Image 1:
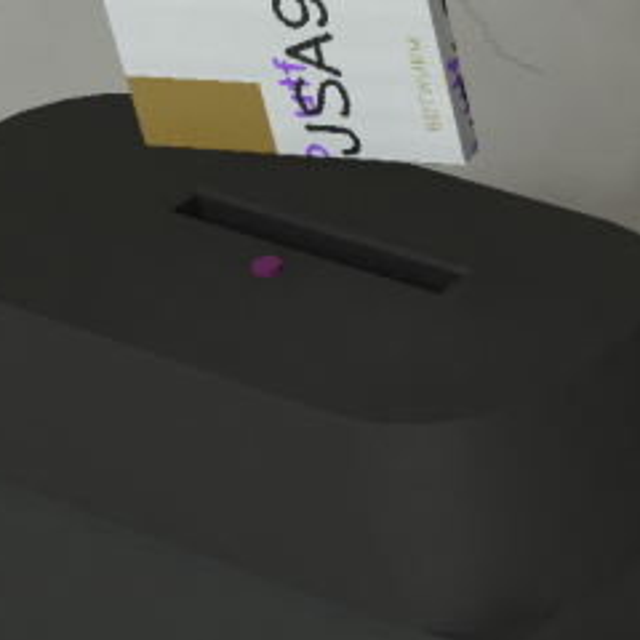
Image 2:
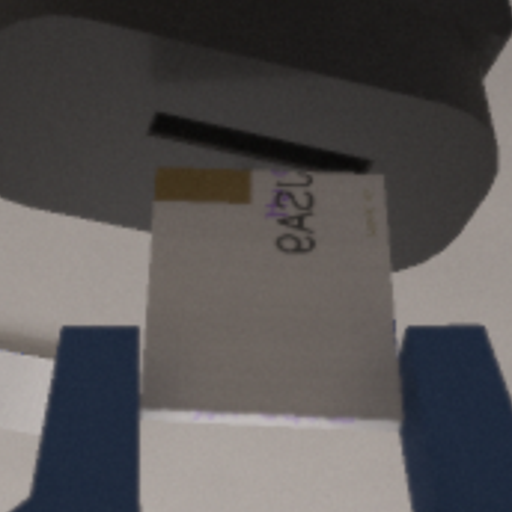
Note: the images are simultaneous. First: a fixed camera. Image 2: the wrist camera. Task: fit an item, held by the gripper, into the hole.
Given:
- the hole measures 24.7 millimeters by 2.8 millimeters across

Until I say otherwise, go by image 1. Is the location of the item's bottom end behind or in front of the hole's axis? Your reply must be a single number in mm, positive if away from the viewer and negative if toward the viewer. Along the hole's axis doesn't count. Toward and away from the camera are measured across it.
0.8
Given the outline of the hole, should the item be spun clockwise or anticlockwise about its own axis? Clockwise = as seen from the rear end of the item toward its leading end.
clockwise
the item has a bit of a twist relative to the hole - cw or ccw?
ccw
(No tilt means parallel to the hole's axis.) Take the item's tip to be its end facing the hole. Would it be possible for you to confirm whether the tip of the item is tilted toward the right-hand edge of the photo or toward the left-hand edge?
It is tilted toward the right-hand edge.
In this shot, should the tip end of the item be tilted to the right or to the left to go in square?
It should be tilted to the left.
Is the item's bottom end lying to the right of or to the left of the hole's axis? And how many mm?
1.0 mm right
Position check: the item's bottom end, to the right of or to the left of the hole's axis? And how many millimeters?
1.0 mm right
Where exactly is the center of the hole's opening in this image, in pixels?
(314, 238)
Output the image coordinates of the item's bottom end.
(311, 149)
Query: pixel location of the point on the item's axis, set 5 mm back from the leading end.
(292, 80)
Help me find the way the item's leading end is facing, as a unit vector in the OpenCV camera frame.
[0.11, 0.75, 0.65]
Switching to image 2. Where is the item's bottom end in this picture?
(268, 176)
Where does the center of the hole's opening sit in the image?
(261, 147)
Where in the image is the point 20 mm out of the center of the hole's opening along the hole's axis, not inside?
(269, 281)
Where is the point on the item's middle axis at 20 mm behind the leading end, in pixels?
(269, 320)
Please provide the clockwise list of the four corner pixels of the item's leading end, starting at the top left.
(156, 165), (383, 173), (380, 187), (156, 179)
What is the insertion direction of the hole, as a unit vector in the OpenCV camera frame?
[0.03, -0.80, 0.59]
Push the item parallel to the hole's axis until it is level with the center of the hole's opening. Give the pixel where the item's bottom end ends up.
(266, 139)
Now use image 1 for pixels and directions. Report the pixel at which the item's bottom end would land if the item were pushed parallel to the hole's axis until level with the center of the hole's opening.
(328, 229)
